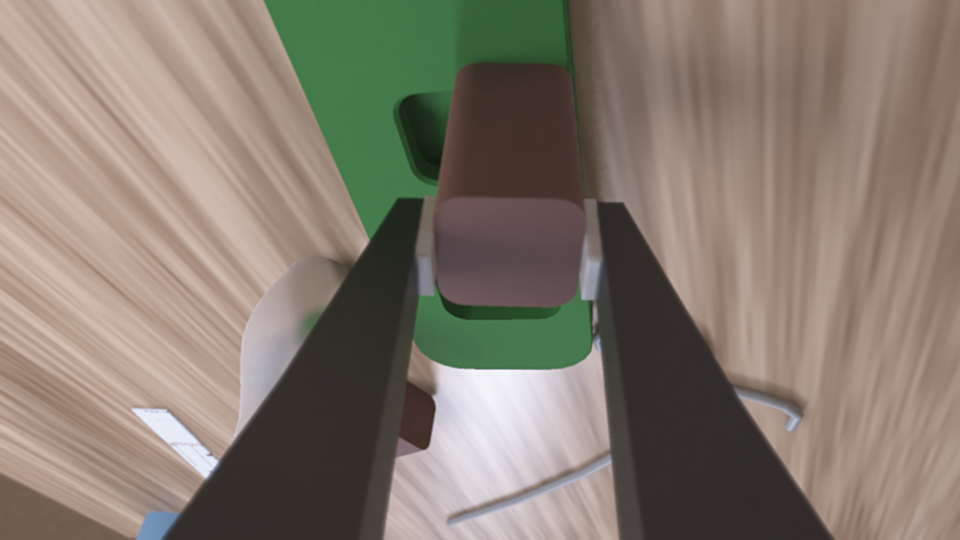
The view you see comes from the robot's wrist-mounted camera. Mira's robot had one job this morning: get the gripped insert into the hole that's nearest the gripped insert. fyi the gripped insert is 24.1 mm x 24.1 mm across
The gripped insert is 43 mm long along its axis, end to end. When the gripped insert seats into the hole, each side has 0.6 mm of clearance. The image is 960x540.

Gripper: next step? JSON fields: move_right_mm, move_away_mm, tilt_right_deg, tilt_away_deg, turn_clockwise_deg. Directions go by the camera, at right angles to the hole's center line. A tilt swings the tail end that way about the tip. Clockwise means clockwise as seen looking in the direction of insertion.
{"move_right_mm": -10.3, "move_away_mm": 10.7, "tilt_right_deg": -3, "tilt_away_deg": 7, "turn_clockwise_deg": -9}

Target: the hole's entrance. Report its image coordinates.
[460, 140]

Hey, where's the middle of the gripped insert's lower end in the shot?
[512, 116]

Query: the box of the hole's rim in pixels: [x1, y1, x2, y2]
[391, 88, 522, 184]

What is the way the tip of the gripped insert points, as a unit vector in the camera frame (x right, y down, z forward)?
[0.05, -0.69, 0.72]

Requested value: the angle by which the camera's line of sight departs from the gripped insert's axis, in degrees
31 degrees

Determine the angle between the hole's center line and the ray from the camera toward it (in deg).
40 degrees

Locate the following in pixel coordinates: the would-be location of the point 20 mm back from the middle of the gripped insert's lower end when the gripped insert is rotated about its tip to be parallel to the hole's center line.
[503, 181]

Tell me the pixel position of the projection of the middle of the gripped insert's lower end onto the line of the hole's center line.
[458, 146]

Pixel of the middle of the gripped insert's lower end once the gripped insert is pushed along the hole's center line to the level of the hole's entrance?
[512, 110]
